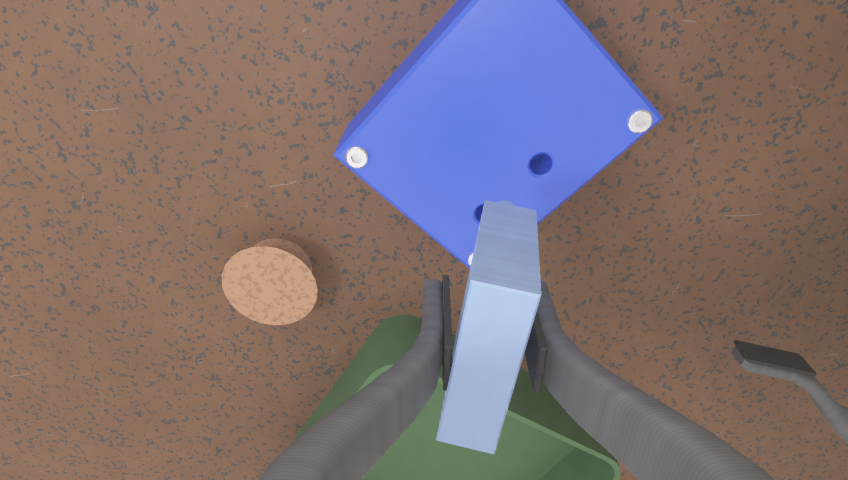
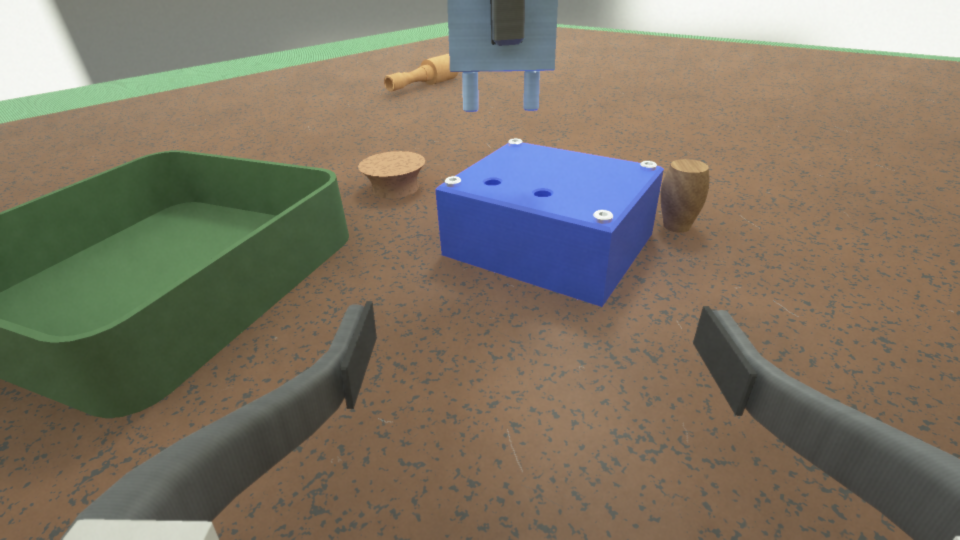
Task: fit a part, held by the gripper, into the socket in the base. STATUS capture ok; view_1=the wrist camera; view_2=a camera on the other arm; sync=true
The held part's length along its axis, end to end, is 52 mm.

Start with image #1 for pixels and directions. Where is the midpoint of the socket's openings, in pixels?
[513, 190]

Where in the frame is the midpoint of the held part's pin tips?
[496, 249]

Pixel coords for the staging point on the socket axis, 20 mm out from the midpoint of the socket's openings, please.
[522, 219]

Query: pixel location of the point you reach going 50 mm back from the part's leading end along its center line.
[484, 369]

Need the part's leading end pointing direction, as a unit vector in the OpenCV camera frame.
[0.17, -0.43, 0.89]

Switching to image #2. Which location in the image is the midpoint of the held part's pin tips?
[500, 110]

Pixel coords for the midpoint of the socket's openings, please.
[517, 186]

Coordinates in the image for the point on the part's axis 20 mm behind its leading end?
[501, 54]

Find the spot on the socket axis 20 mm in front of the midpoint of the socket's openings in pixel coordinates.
[517, 139]

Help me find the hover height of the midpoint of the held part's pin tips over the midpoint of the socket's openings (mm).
29.1 mm

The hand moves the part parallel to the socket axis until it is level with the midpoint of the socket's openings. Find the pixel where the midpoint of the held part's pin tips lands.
[502, 180]

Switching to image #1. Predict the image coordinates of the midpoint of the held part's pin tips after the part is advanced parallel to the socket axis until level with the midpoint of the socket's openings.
[486, 203]

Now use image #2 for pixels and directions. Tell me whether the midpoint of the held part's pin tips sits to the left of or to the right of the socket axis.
Left

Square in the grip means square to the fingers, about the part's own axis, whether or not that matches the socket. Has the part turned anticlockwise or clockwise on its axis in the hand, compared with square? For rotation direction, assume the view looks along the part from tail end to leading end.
Clockwise

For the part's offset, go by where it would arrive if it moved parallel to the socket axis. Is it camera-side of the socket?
No.

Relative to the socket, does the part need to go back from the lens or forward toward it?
Forward toward the lens, 6.8 mm.

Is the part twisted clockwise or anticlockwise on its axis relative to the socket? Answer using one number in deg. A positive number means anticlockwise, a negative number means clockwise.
35

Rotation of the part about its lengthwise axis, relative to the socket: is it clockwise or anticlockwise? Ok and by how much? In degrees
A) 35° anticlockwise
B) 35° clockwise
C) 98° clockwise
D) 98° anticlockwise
A

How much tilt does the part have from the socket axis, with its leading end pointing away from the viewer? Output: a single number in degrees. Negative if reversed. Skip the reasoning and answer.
-9

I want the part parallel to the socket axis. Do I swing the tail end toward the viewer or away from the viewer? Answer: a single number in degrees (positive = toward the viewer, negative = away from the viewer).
9

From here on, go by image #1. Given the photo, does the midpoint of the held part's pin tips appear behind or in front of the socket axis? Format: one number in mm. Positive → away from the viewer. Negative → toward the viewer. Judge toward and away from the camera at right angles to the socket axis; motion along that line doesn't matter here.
1.8
